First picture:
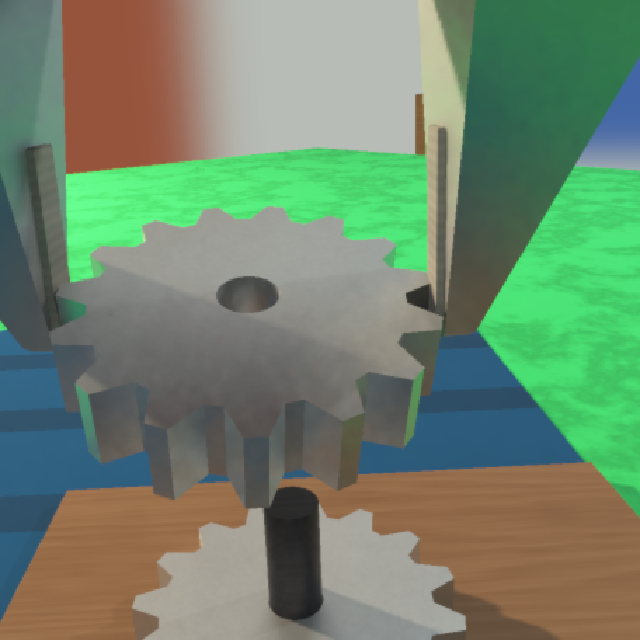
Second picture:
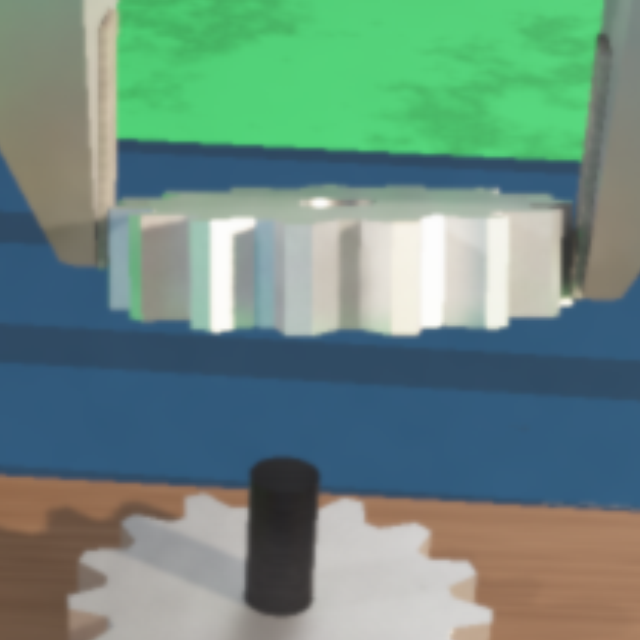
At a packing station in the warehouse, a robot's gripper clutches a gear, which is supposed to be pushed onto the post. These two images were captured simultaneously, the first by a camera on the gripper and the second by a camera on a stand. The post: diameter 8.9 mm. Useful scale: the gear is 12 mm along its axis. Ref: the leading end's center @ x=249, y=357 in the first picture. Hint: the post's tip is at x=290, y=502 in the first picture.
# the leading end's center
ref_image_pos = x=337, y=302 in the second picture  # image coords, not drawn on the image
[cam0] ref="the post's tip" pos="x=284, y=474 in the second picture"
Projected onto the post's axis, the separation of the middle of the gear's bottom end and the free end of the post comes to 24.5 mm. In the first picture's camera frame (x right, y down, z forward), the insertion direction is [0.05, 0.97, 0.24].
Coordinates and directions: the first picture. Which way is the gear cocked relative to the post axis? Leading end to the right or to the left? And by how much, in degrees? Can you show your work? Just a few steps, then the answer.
Leading end at x=249, y=357
10 mm back along its center line: x=248, y=304
If it were straight, that would be at x=245, y=294
The difference has a component of 3.0 px to the right
At about 6.87 px/mm, that's 3.0 / 6.87 = 0.4 mm
Its back end leans asin(0.4 / 10) = 2° that way, so its leading end points to the left
Final answer: Left, 2 degrees
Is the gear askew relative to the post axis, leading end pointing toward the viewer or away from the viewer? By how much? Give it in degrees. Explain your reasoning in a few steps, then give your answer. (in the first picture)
If it were straight, the gear would be seen about 68° from end-on
It's seen about 50° from end-on
Its back end leans 68 - 50 = 18° toward the viewer, so its leading end points away from the viewer
Final answer: Away, 18 degrees
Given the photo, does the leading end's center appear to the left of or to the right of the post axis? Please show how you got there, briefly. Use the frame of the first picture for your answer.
Leading end at x=249, y=357, post at x=290, y=502
Gap along the axis ≈ 24.5 mm
Pushed straight on, it lands at x=258, y=500
Its miss has a component of 31.7 px to the left
Scale that way ≈ 6.26 px/mm
Offset = 31.7 / 6.26 = 5.1 mm
Final answer: Left
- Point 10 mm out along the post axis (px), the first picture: x=287, y=445
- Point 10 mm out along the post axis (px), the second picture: x=288, y=403
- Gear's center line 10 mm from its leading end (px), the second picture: x=337, y=217
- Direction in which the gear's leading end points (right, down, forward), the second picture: [0.02, 0.98, 0.18]
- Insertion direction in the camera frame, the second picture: [-0.01, 0.88, 0.48]
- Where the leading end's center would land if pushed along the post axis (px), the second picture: x=325, y=480
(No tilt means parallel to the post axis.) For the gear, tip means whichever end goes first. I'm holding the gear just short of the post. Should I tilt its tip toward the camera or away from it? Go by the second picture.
Away from the camera.
